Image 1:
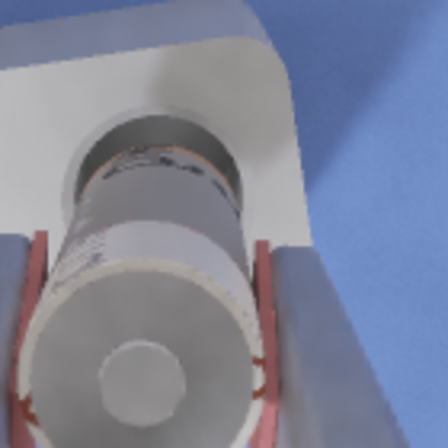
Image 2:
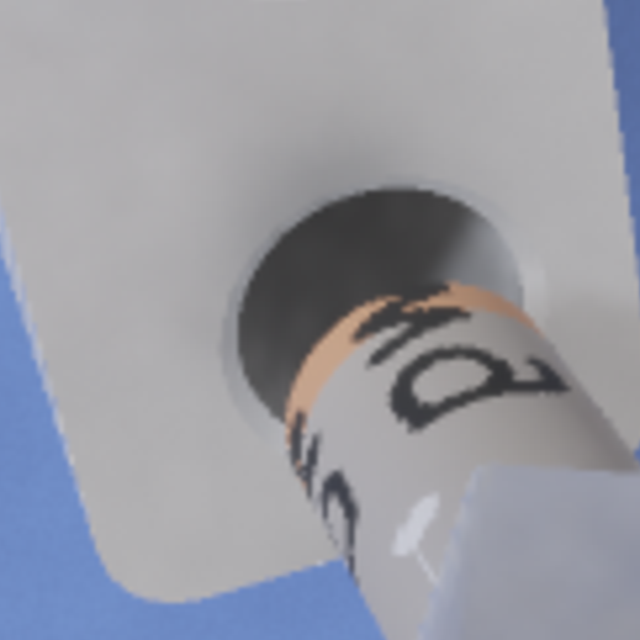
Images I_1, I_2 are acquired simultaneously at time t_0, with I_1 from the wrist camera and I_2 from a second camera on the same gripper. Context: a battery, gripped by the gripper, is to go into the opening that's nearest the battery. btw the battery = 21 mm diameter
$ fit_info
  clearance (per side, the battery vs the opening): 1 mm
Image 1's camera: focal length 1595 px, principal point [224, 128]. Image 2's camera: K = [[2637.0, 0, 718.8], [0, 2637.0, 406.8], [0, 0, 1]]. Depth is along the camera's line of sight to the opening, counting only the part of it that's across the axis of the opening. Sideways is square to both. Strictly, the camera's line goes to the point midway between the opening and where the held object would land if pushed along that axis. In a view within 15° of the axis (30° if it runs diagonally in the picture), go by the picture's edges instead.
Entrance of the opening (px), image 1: [158, 201]
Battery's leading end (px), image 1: [158, 225]
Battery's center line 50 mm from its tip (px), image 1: [148, 322]
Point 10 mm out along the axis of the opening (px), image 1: [158, 217]
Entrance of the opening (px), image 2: [388, 330]
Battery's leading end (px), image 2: [422, 407]
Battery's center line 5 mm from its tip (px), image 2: [443, 440]
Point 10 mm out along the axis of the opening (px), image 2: [422, 393]
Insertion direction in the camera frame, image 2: [-0.36, -0.49, 0.79]
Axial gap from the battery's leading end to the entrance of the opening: 12 mm
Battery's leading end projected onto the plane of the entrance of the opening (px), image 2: [380, 331]
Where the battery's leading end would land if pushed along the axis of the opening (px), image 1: [158, 205]

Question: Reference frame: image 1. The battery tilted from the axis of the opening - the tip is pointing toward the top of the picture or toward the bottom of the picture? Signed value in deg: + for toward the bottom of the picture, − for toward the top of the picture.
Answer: +2

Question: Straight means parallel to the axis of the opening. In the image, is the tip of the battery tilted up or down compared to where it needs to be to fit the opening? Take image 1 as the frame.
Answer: down

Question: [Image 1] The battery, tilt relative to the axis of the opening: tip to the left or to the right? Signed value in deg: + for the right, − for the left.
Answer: +1

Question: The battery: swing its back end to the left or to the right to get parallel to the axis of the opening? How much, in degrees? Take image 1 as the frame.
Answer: Right, 1°

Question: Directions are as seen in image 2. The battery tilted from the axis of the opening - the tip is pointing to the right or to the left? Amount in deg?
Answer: Left, 2°

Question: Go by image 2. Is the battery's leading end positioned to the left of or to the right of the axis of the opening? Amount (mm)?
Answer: Left, 1 mm
